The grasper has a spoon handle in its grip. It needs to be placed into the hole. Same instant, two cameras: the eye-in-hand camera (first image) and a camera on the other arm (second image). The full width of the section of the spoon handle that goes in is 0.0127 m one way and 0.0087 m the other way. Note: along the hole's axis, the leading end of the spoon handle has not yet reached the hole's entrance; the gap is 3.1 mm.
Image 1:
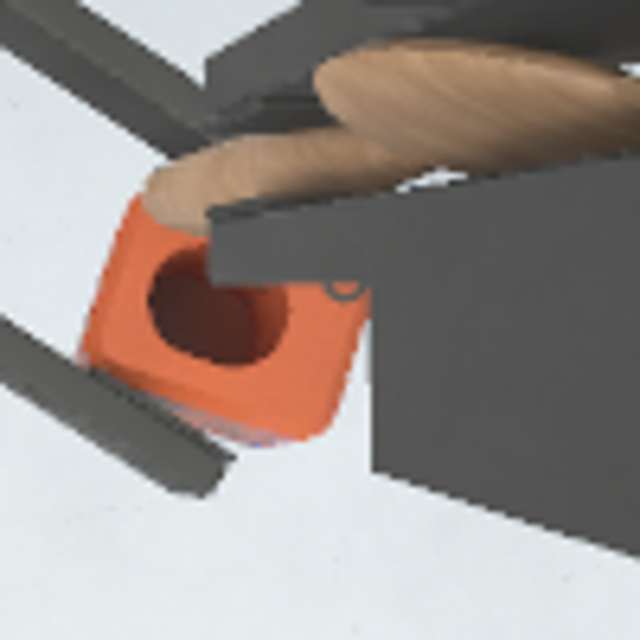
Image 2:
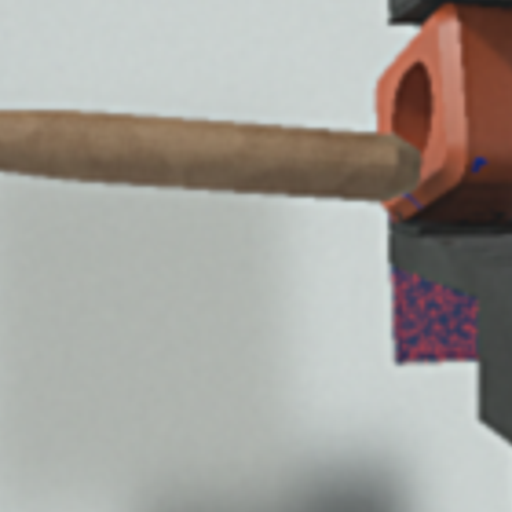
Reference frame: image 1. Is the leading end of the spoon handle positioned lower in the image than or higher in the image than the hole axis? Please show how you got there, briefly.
Leading end at x=182, y=201, hole at x=219, y=305
Gap along the axis ≈ 3.1 mm
Pushed straight in, it lands at x=180, y=205
Its miss has a component of 99.8 px toward the top of the picture
Scale that way ≈ 7.27 px/mm
Offset = 99.8 / 7.27 = 13.7 mm
Answer: higher
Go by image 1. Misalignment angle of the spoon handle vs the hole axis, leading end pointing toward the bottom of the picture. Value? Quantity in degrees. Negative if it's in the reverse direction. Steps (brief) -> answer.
Leading end at x=182, y=201
50 mm back along its center line: x=272, y=180
If it were straight, that would be at x=227, y=125
The difference has a component of 52.3 px toward the bottom of the picture
At about 9.11 px/mm, that's 52.3 / 9.11 = 5.7 mm
Its tail end leans asin(5.7 / 50) = 7° that way, so its leading end points toward the top of the picture
Answer: -7
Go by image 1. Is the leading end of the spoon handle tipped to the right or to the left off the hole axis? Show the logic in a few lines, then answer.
Leading end at x=182, y=201
50 mm back along its center line: x=272, y=180
If it were straight, that would be at x=227, y=125
The difference has a component of 46.2 px to the right
At about 9.21 px/mm, that's 46.2 / 9.21 = 5.0 mm
Its tail end leans asin(5.0 / 50) = 6° that way, so its leading end points to the left
Answer: left
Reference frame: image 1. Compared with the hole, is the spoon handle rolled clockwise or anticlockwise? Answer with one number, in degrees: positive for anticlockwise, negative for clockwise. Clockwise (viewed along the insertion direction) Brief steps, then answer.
Across its leading end, its midline runs from x=176, y=219 to x=187, y=183
Matched to the hole, that would run from x=176, y=219 to x=188, y=183
So it's rolled about 2° anticlockwise
Answer: 2
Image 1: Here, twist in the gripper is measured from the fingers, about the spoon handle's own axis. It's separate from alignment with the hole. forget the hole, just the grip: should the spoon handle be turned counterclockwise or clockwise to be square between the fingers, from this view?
counterclockwise
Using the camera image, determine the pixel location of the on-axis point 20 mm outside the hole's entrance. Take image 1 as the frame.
x=237, y=288
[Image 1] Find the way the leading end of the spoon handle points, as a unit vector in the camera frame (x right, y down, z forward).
[-0.25, 0.02, 0.97]
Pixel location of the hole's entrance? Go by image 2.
x=411, y=115
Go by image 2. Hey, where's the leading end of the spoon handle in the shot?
x=416, y=170
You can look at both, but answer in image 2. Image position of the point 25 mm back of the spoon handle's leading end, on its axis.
x=241, y=158
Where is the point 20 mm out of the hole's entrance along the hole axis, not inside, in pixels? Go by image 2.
x=284, y=109
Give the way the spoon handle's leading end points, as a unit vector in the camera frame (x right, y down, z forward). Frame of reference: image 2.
[0.98, 0.07, 0.19]
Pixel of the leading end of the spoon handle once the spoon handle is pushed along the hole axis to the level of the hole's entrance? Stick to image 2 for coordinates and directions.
x=436, y=171
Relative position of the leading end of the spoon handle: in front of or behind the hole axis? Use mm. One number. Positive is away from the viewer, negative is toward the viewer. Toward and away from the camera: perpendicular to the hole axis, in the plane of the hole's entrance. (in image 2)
-12.3
